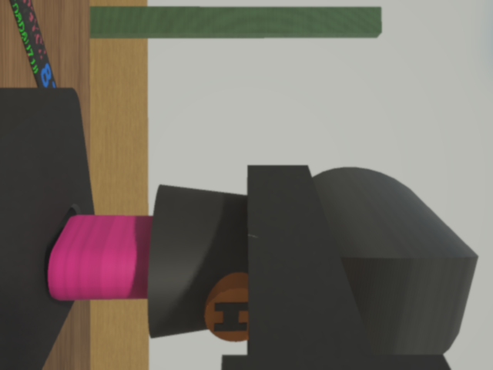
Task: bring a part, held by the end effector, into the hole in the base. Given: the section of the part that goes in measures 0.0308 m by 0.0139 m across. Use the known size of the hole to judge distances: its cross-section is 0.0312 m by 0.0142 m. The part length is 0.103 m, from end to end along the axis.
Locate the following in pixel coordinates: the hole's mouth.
[65, 246]
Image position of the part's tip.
[64, 254]
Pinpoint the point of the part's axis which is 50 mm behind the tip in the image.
[249, 253]
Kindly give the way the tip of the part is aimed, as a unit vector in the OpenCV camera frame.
[-1.00, -0.01, -0.10]
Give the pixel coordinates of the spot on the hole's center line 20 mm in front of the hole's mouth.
[138, 245]
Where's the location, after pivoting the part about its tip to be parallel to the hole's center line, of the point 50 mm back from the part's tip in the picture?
[250, 252]
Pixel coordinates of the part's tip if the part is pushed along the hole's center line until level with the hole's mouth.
[59, 254]
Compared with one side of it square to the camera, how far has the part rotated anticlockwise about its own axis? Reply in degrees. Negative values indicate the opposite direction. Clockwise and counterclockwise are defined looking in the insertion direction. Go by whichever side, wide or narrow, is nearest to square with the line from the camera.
30
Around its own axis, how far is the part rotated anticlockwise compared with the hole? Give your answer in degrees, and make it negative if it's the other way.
-1
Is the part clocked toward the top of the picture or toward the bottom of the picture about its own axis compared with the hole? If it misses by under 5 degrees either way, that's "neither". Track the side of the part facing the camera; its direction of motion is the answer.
neither
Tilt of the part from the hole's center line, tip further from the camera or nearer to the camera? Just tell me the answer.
Nearer
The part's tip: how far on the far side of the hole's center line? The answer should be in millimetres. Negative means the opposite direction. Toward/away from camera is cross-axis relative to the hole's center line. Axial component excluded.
-5.2
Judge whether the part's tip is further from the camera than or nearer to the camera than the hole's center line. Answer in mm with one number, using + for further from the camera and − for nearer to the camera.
-5.2
